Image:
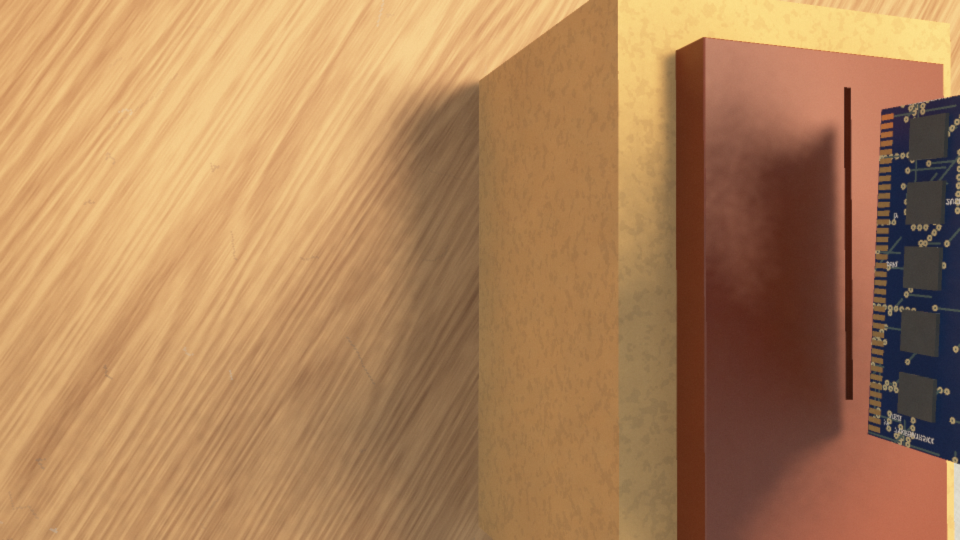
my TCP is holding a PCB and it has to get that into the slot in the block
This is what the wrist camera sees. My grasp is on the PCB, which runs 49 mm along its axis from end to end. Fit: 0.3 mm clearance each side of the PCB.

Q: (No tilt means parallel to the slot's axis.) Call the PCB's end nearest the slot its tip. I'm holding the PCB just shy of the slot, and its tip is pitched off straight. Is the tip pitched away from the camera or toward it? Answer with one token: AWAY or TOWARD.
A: AWAY

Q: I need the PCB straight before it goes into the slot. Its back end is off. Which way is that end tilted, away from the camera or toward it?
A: Toward the camera.

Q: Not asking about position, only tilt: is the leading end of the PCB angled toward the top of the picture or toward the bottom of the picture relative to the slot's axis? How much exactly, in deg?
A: 4° up

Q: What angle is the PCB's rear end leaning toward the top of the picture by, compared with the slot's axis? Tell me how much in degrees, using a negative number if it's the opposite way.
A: -4

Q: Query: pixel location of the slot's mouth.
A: (848, 243)

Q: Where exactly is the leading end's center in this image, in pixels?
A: (876, 273)

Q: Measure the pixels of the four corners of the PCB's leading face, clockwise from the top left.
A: (880, 116), (886, 117), (872, 426), (867, 427)

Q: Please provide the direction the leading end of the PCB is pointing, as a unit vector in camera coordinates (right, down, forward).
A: [-0.28, -0.05, 0.96]

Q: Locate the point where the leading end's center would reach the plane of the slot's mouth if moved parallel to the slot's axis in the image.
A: (847, 273)
